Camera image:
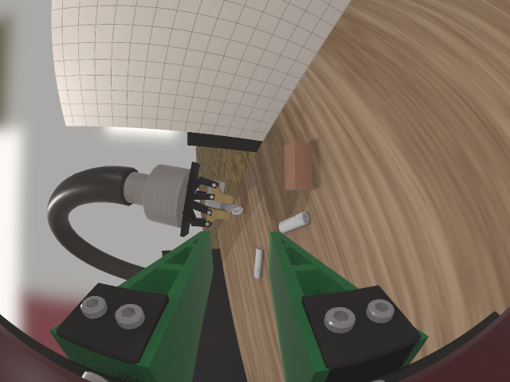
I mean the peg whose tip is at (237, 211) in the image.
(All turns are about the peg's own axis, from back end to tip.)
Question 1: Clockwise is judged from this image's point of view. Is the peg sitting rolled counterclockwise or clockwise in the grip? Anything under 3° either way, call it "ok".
Counterclockwise
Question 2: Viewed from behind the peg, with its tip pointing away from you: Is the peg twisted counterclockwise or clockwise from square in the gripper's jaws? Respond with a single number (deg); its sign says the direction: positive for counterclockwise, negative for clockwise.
-24.1
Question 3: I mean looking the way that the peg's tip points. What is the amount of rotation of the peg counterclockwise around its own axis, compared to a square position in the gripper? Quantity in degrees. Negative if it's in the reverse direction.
-24.1
